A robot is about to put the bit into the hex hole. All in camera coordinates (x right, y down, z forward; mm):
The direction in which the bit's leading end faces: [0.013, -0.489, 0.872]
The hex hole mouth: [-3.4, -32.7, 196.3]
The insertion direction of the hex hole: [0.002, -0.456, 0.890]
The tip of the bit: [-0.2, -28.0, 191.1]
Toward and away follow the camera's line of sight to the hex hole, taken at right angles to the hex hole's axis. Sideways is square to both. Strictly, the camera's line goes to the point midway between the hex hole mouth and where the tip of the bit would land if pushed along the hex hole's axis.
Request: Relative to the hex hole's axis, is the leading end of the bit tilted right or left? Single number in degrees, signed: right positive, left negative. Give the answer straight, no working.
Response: 0.5
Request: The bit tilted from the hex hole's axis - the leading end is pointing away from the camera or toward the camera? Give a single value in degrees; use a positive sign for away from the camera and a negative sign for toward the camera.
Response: -2.2
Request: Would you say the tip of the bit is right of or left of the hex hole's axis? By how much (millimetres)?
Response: Right, 3.2 mm
